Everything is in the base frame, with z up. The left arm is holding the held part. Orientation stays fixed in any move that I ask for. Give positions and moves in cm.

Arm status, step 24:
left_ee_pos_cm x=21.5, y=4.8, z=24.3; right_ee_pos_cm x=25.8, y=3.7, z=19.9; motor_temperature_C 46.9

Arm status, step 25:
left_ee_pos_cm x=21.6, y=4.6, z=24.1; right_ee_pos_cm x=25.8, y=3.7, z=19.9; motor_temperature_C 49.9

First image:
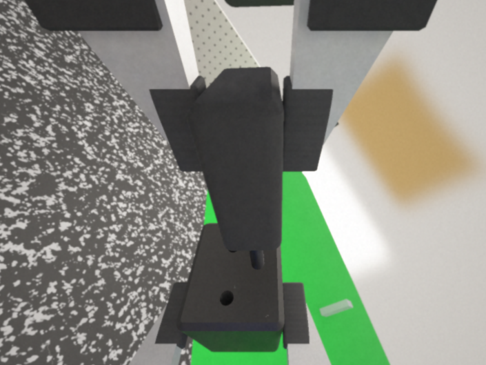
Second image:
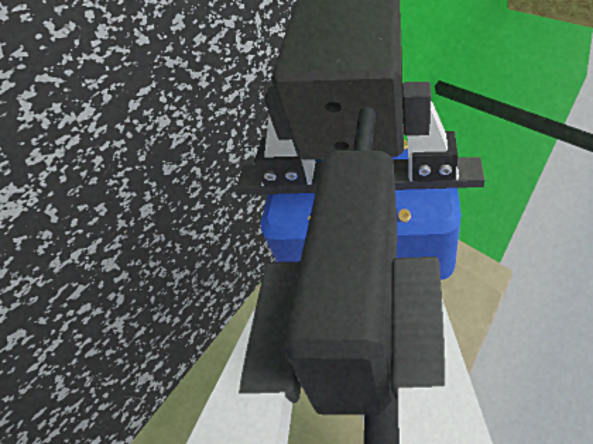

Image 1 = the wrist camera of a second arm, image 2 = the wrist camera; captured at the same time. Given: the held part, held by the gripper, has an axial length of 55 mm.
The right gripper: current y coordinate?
3.7 cm
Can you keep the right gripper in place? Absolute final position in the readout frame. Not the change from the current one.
x=25.8, y=3.7, z=19.9
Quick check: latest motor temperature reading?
49.9 C
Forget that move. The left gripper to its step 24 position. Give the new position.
x=21.5, y=4.8, z=24.3
